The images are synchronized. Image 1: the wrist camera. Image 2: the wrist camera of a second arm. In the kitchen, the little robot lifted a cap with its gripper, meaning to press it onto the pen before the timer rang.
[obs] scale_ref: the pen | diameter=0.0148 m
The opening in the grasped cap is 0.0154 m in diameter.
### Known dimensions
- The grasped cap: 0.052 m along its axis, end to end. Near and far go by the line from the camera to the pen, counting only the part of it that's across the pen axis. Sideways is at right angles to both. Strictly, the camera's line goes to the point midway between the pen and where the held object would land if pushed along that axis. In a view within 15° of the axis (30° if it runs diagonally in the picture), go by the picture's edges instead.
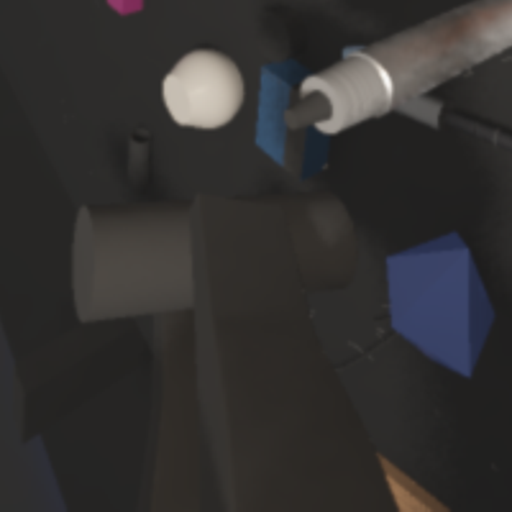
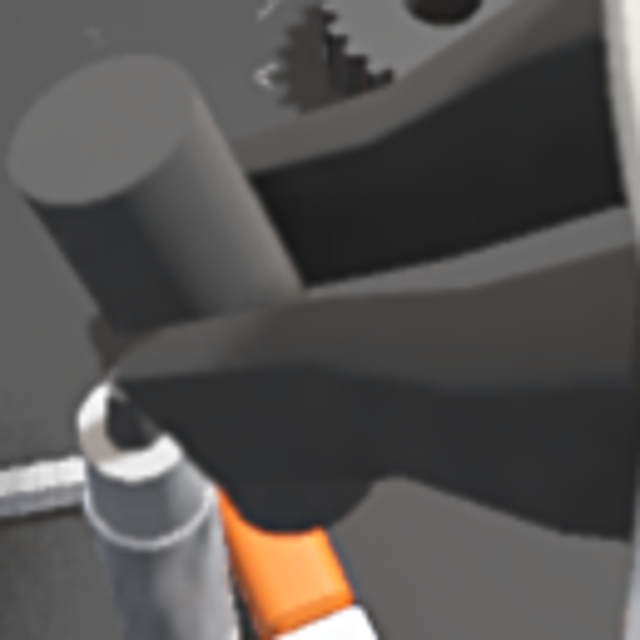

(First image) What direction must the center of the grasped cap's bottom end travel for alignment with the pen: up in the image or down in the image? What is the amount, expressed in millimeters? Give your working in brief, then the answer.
Leading end at [332, 238], pen at [290, 119]
Gap along the axis ≈ 4.9 mm
Pushed straight on, it lands at [347, 227]
Its miss has a component of 122.1 px down in the image
Scale that way ≈ 5.13 px/mm
Offset = 122.1 / 5.13 = 23.8 mm
=> Up, 23.8 mm

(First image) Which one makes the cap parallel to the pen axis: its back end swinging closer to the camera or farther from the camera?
Closer

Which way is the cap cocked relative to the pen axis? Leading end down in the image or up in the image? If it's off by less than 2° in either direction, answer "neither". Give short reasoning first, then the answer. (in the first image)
Leading end at [332, 238]
50 mm back along its center line: [94, 260]
If it were straight, that would be at [119, 380]
The difference has a component of 118.2 px up in the image
At about 6.92 px/mm, that's 118.2 / 6.92 = 17.1 mm
Its back end leans asin(17.1 / 50) = 20° that way, so its leading end points down in the image
=> Down
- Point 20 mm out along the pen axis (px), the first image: [222, 152]
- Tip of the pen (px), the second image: [126, 382]
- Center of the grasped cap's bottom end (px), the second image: [304, 467]
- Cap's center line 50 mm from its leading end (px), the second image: [110, 143]
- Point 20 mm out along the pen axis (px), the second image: [105, 286]
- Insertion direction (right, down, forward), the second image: [0.04, 0.59, 0.80]
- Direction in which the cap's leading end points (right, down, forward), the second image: [0.35, 0.67, 0.65]
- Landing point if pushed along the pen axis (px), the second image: [305, 488]

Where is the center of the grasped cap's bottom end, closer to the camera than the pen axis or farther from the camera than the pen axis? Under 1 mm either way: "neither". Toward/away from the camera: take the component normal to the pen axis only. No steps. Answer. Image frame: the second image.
Closer
